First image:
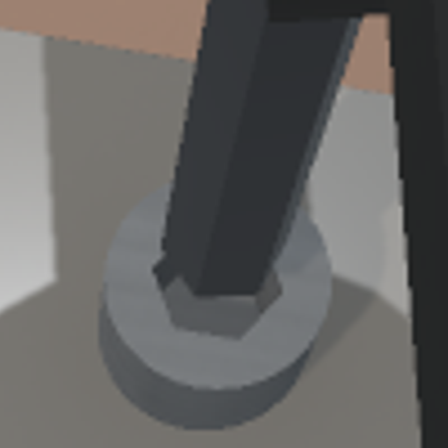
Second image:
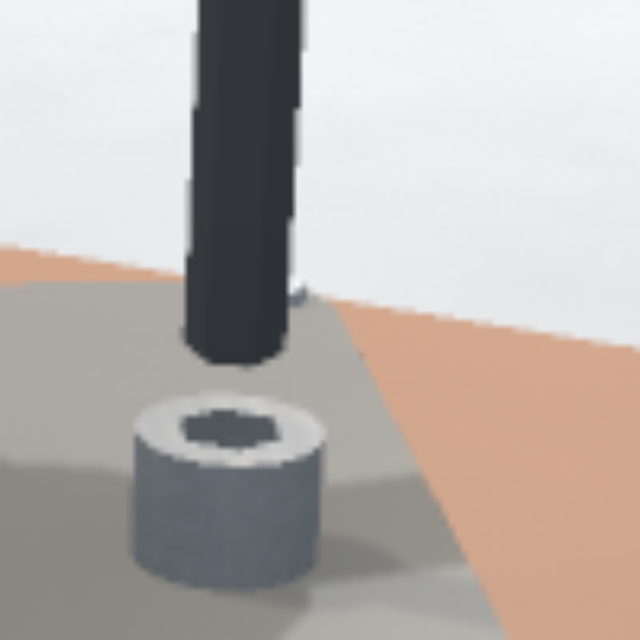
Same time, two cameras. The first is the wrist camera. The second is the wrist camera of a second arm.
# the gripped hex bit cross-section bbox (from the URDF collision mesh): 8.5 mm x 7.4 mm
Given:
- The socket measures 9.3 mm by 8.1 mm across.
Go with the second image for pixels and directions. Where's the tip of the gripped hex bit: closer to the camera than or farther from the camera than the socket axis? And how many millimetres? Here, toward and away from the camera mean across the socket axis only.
farther, 0.2 mm

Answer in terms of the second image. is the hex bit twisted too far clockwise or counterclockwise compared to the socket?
counterclockwise

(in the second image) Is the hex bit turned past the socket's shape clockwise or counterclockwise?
counterclockwise
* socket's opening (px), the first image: x=217, y=279
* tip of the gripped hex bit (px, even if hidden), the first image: x=223, y=246
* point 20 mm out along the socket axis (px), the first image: x=245, y=176
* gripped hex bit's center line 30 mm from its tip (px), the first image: x=271, y=64
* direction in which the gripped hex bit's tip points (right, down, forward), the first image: [0.08, 0.16, 0.98]
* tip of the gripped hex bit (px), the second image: x=234, y=351
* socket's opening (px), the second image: x=229, y=429
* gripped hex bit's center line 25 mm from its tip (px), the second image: x=248, y=53
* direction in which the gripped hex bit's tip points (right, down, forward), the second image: [-0.05, 0.86, 0.51]
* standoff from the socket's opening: 6.7 mm
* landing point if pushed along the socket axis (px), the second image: x=230, y=428
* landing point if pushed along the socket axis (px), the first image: x=214, y=278
